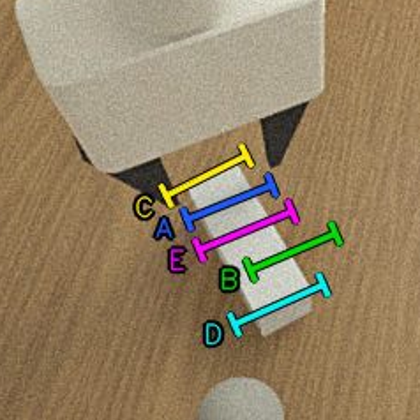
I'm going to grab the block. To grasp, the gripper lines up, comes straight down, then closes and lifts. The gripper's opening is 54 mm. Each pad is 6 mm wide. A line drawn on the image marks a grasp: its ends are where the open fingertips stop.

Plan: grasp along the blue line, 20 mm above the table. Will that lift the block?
Yes
